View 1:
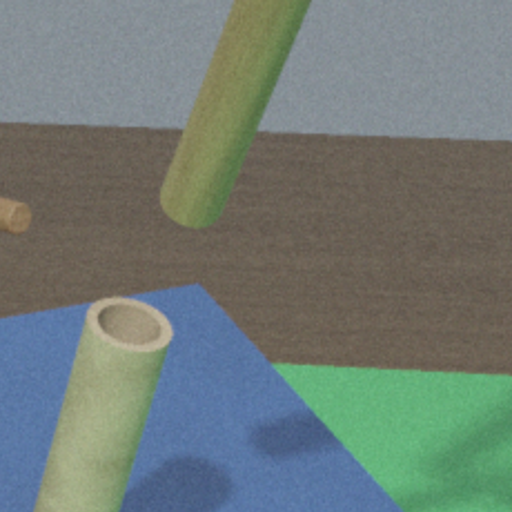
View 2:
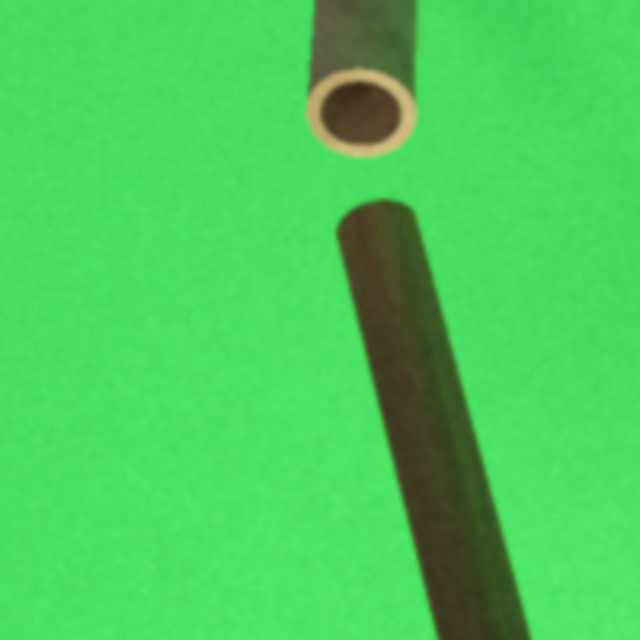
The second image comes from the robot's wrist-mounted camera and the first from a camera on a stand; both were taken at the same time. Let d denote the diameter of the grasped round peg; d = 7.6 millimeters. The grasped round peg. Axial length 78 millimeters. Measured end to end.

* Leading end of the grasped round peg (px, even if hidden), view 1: (190, 204)
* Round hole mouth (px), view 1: (129, 324)
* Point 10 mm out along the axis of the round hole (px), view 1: (148, 257)
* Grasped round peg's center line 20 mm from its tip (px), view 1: (235, 91)
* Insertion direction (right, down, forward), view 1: [-0.22, 0.71, 0.67]
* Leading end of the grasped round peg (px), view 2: (374, 221)
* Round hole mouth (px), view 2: (360, 114)
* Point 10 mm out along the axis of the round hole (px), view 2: (357, 182)
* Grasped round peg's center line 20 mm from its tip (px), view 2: (423, 408)
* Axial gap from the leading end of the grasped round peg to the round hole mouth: 18.0 mm
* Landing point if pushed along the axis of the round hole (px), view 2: (379, 93)
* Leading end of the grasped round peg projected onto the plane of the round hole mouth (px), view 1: (154, 327)
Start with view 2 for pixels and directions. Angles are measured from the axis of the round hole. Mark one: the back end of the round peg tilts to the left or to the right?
right
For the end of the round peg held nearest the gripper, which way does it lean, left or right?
right
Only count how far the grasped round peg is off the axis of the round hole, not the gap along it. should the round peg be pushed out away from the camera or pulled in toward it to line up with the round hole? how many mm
pushed out away from the camera, 2.6 mm
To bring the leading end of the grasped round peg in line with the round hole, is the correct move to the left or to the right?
Left
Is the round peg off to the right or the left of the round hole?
It's off to the right.
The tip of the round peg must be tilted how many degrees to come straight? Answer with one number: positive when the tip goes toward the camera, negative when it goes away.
-11.5°
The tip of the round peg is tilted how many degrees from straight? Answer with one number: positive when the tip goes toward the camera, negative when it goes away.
+11.5°
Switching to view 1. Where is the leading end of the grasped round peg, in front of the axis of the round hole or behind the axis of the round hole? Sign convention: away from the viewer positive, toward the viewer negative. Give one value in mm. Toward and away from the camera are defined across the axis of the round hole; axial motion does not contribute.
0.9
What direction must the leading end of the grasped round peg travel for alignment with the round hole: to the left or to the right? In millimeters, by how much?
Left, 3.0 mm
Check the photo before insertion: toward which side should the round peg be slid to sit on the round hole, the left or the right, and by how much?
The left, 3.0 mm
